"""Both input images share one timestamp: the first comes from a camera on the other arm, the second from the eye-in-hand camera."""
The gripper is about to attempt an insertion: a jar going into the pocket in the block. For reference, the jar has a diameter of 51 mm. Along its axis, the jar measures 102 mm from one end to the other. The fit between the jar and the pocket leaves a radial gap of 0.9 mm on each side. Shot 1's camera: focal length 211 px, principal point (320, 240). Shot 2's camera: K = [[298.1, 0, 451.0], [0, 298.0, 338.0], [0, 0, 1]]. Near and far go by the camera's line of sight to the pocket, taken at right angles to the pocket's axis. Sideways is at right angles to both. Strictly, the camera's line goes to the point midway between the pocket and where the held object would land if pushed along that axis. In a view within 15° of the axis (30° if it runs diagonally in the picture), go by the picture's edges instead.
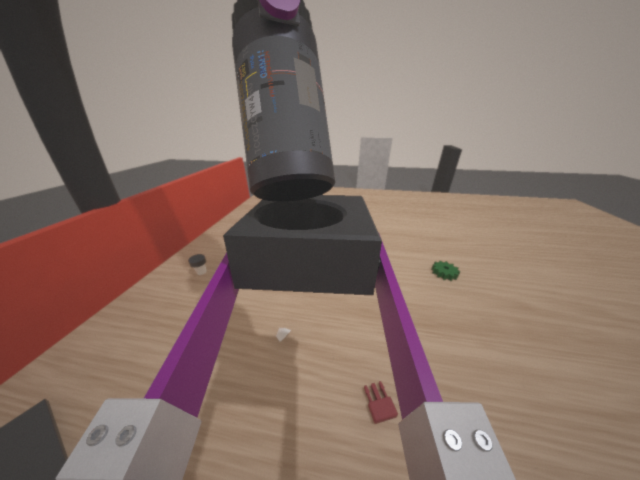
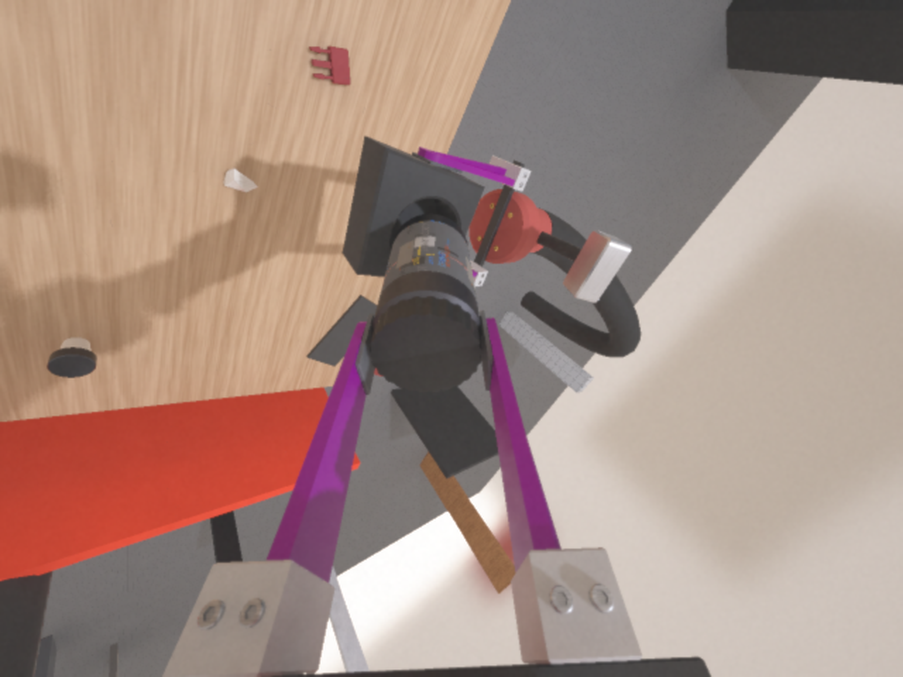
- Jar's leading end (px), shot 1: (294, 192)
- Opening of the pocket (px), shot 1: (301, 211)
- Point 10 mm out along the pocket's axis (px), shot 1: (300, 195)
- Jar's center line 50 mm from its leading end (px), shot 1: (283, 111)
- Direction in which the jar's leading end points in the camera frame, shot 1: [0.13, 0.99, -0.03]
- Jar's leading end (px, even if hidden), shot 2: (431, 250)
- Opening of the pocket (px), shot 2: (427, 238)
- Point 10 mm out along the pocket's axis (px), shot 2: (434, 244)
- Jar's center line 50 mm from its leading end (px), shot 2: (429, 291)
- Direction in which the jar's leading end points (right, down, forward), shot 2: [-0.03, -0.67, 0.74]
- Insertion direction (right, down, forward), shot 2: [-0.52, -0.60, 0.61]
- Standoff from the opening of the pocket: 11.7 mm
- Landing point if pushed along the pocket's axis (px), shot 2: (423, 243)
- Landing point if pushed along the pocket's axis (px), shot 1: (295, 210)
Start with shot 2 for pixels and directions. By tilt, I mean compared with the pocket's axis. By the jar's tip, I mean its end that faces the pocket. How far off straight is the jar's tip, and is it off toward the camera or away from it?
21.9°, away from the camera
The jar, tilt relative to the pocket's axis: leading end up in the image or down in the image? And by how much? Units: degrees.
Up, 20.0 degrees
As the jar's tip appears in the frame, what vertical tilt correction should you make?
Tip tilted down
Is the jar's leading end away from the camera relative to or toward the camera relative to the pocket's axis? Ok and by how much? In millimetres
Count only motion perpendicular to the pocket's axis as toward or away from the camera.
Toward, 0.1 mm
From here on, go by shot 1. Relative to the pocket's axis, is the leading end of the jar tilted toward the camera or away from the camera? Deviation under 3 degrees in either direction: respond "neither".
Toward
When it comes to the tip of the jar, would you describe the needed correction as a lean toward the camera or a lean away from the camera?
Away
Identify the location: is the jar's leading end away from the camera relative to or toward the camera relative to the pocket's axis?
Away
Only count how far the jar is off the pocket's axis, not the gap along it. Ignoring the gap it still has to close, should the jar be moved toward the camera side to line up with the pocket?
Yes
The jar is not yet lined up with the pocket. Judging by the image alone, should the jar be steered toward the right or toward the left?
Toward the right
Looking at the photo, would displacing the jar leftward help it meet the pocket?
No
